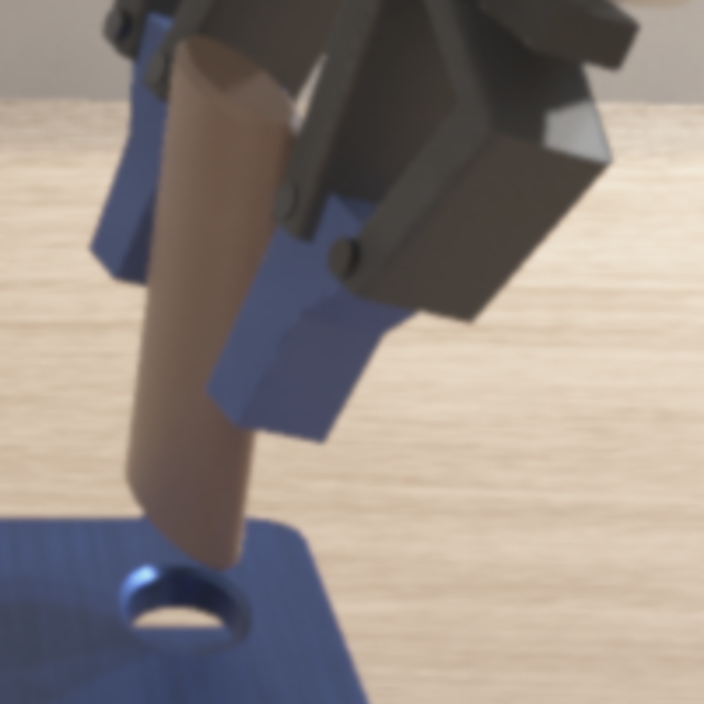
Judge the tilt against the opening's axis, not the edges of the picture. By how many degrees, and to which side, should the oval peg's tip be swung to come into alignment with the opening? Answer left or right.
6 degrees, right
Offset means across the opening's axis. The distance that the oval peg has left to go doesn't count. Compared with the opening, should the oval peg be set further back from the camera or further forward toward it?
Further forward
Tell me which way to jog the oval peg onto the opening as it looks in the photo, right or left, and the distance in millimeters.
Right, 0.8 millimeters
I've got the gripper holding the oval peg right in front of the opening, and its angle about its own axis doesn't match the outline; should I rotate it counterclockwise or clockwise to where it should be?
Rotate it 19° clockwise.
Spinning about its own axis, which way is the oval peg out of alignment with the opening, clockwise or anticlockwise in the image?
It's out anticlockwise.
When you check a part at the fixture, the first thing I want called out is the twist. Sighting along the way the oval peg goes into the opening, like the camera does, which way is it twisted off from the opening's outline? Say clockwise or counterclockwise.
counterclockwise
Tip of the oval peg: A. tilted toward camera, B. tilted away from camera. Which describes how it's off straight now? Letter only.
B
